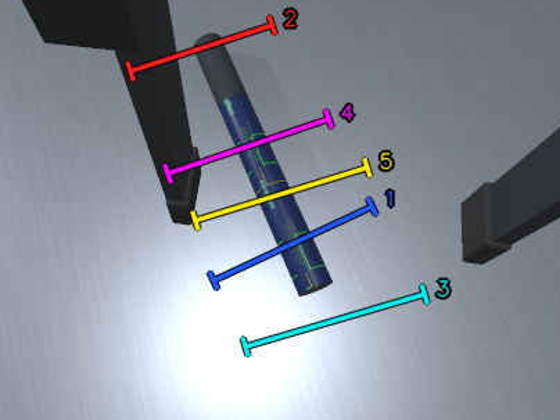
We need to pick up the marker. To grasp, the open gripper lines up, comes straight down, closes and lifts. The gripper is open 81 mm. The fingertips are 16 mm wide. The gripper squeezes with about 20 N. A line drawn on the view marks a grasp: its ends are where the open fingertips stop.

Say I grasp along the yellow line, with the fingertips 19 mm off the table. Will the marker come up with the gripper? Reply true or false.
false
